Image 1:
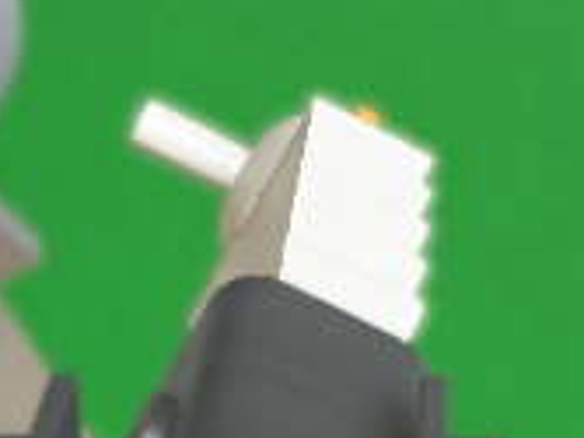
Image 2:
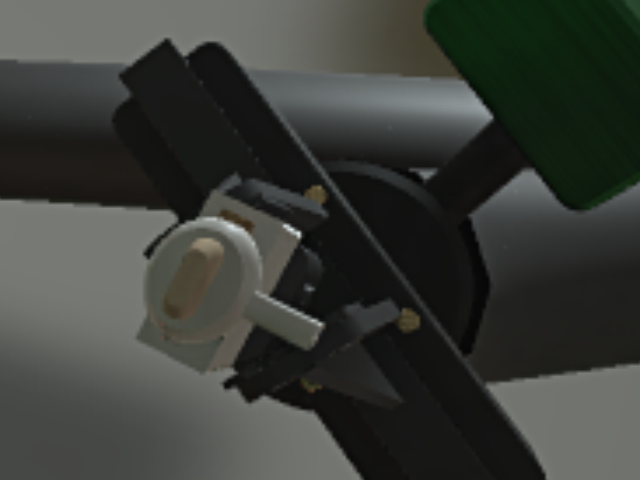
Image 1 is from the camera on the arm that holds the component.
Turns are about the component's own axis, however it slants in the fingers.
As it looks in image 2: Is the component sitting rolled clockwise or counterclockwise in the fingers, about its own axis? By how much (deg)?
29° counterclockwise
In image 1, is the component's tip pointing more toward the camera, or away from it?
Away
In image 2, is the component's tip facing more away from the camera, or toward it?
Toward
